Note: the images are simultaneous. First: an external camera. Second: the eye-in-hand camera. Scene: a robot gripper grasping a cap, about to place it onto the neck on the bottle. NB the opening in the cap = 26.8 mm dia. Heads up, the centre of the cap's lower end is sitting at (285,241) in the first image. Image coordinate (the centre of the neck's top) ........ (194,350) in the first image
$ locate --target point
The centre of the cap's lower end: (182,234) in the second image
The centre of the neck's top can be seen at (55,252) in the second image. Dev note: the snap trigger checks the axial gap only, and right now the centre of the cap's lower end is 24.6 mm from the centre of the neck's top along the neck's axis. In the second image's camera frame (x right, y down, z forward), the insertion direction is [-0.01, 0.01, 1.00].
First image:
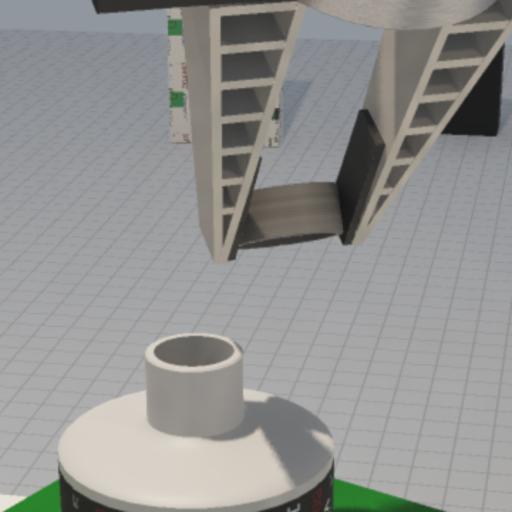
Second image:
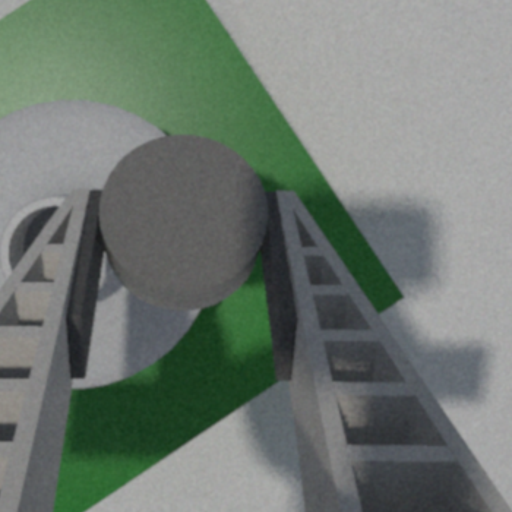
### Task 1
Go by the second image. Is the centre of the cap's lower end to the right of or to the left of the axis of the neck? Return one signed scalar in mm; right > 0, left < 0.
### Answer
28
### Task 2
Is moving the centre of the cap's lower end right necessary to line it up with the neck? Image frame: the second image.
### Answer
No
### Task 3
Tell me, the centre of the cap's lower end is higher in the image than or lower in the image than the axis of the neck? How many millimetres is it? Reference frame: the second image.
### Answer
6 mm higher
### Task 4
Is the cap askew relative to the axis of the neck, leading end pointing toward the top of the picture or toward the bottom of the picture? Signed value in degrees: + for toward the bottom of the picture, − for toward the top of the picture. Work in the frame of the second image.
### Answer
24
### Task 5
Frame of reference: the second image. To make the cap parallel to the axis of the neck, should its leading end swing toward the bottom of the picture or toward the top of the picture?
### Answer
Up
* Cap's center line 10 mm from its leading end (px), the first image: (280,203)
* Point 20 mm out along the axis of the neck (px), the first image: (192,278)
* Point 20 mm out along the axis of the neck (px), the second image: (40,261)
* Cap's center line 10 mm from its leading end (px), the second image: (183,215)
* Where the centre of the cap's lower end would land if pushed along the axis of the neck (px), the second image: (182,227)
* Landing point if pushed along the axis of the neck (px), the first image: (285,328)
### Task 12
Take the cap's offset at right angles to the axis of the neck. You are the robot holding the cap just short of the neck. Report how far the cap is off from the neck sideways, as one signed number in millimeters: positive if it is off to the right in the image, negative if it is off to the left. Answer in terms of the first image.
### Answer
+24 mm
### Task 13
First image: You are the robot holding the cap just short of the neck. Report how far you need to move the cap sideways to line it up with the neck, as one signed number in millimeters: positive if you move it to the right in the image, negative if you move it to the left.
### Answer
-24 mm
